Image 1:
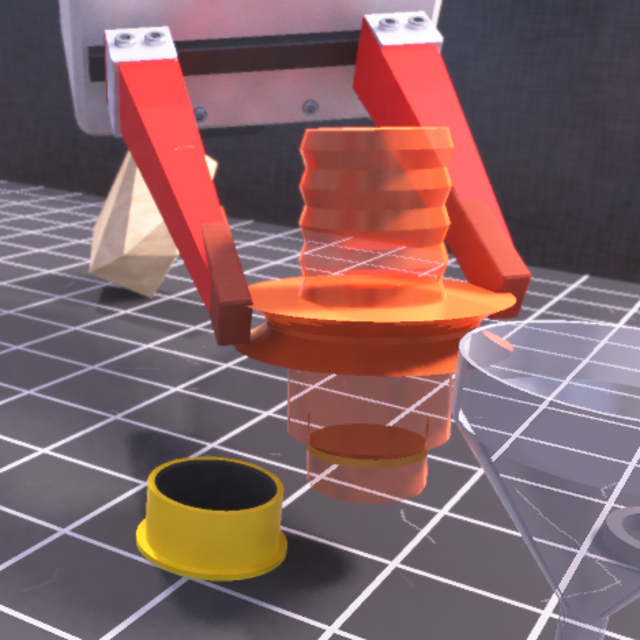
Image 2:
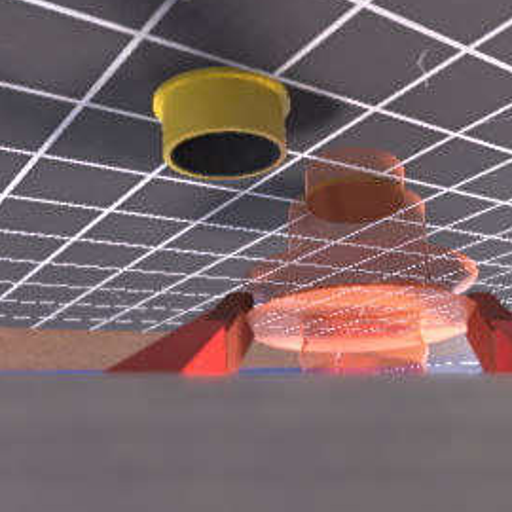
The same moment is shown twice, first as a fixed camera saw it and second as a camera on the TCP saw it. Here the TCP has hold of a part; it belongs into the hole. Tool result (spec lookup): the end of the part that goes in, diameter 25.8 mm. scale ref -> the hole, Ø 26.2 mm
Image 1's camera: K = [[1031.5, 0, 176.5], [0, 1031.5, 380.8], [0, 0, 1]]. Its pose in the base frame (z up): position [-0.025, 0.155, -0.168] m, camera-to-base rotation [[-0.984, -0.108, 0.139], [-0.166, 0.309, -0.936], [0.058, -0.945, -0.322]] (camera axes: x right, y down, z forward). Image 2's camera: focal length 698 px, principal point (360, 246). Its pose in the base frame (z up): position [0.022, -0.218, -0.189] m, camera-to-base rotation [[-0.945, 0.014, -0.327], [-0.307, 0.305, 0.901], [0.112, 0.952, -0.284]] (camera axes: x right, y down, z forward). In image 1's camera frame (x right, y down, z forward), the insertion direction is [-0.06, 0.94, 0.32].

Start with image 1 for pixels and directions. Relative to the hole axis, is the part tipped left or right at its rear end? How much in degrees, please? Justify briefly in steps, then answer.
Tip at (365, 483)
50 mm back along its center line: (372, 257)
If it were straight, that would be at (394, 260)
The difference has a component of 20.9 px left
At about 4.92 px/mm, that's 20.9 / 4.92 = 4.2 mm
Its rear end leans asin(4.2 / 50) = 5° that way, so its tip points right
=> left, 5°
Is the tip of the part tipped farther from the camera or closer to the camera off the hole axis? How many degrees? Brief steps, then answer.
Tip at (365, 483)
50 mm back along its center line: (372, 257)
If it were straight, that would be at (394, 260)
The difference has a component of 3.3 px farther from the camera
At about 0.99 px/mm, that's 3.3 / 0.99 = 3.3 mm
Its rear end leans asin(3.3 / 50) = 4° that way, so its tip points closer to the camera
=> closer, 4°
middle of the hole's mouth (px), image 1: (215, 483)
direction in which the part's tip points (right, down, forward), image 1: [0.02, 0.97, 0.25]
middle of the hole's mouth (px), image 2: (226, 156)
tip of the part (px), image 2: (353, 169)
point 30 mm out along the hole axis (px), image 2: (233, 270)
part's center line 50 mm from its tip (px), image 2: (363, 356)
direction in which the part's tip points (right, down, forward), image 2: [-0.05, -0.93, 0.37]
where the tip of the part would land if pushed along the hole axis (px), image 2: (352, 156)
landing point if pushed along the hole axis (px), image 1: (363, 498)
